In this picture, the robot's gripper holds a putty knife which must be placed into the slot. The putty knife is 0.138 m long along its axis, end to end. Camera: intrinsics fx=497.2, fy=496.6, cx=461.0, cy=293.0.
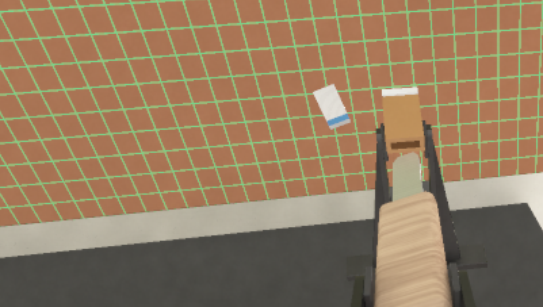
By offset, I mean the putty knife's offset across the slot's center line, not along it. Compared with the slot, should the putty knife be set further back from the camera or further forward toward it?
Further back

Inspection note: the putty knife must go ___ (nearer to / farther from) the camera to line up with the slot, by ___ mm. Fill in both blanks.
Farther from, 6.2 mm

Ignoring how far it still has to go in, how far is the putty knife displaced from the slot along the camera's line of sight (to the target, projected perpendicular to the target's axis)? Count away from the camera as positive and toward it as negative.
-6.2 mm

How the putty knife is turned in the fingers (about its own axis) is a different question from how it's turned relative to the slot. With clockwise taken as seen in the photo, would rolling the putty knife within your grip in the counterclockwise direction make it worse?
Yes

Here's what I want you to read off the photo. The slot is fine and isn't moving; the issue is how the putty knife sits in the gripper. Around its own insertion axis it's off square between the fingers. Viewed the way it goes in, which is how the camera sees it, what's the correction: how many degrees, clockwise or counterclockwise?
17 degrees clockwise

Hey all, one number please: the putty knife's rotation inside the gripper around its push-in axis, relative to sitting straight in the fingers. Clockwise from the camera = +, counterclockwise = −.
-17°

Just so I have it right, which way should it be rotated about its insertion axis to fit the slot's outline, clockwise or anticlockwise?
Clockwise

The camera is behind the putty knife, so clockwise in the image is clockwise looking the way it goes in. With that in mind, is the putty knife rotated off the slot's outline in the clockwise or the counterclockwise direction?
It's rotated off in the counterclockwise direction.

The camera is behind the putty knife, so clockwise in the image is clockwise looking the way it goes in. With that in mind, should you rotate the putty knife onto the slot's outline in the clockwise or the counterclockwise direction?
Rotate it in the clockwise direction.

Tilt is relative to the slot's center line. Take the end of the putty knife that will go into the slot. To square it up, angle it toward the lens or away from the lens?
Toward the lens
